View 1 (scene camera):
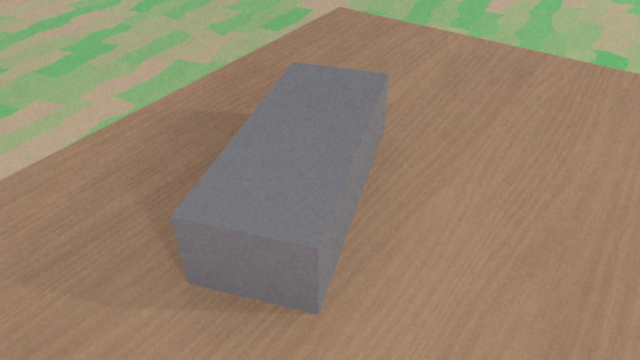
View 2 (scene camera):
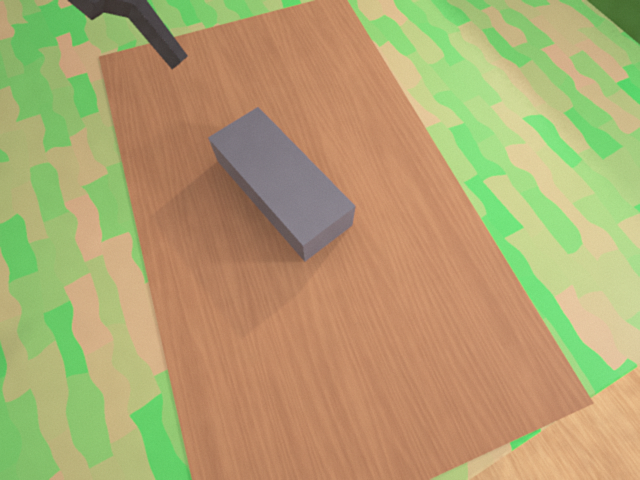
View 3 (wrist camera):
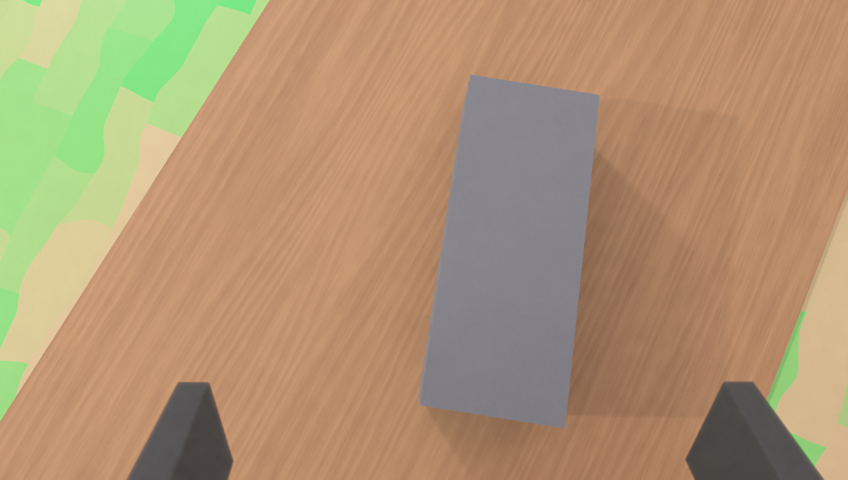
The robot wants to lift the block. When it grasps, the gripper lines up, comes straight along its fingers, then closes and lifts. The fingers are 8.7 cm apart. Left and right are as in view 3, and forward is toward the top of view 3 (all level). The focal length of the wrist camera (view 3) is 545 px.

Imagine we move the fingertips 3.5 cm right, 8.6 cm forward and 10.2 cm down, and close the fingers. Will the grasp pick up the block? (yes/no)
yes

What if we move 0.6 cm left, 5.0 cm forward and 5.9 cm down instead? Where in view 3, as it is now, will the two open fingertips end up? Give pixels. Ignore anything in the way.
(280, 222) and (567, 223)

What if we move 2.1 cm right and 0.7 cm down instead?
(346, 418) and (789, 417)

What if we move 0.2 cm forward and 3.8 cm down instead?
(274, 391) and (620, 391)

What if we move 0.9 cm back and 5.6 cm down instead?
(289, 427) and (599, 426)
